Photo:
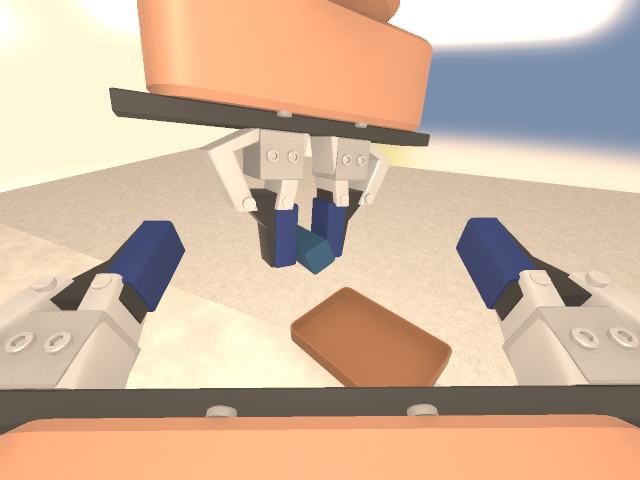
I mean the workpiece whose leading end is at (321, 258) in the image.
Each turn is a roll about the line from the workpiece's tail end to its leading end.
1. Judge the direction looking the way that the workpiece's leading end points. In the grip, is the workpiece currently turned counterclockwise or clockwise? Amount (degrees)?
Clockwise, 27.6°
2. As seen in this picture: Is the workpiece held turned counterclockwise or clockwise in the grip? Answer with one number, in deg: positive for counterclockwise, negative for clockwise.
+27.6
